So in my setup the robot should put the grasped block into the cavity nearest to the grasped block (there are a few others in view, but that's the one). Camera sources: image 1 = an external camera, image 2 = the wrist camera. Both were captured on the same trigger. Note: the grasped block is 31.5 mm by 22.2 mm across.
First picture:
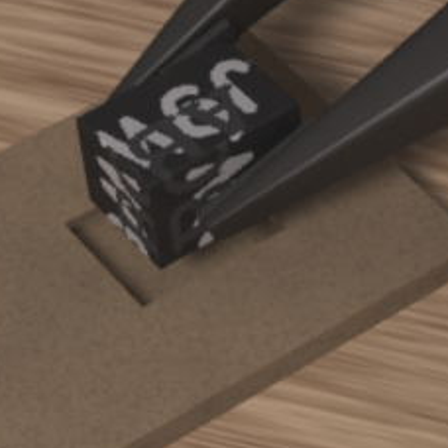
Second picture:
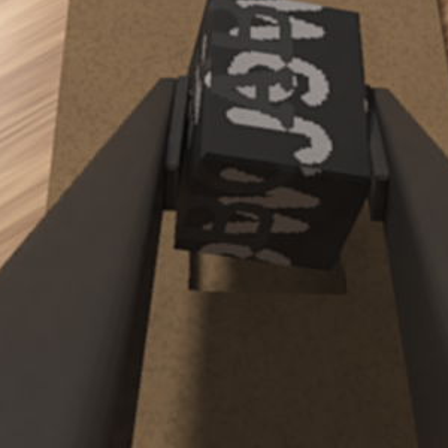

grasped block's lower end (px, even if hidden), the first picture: [197, 194]
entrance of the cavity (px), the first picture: [175, 225]
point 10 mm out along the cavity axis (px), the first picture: [178, 189]
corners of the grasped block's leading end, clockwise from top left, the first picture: [94, 201], [232, 123], [303, 187], [161, 268]
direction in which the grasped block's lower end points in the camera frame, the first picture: [0.17, 0.74, 0.65]
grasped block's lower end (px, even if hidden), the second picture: [253, 172]
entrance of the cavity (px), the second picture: [264, 196]
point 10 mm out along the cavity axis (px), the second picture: [271, 161]
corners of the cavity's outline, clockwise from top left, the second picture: [191, 107], [332, 113], [347, 294], [188, 290]
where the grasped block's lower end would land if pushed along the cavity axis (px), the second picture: [247, 207]
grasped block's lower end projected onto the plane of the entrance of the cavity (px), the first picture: [194, 230]
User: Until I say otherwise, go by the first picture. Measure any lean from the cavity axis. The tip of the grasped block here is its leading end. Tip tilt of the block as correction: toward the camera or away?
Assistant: As correction, the tip should be tilted 2° away from the camera.
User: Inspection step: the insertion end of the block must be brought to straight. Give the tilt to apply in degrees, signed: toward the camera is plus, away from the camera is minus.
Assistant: -2°
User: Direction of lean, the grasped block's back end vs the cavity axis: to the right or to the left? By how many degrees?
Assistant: left, 9°
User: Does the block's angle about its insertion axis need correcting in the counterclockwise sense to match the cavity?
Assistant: Yes.
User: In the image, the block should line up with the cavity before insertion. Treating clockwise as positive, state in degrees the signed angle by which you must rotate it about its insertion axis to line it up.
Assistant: -3°
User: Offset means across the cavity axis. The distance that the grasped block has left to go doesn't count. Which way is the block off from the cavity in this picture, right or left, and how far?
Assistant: Right, 3.4 mm
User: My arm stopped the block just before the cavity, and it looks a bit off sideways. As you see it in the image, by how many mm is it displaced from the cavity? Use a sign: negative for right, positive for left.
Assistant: -3.4 mm
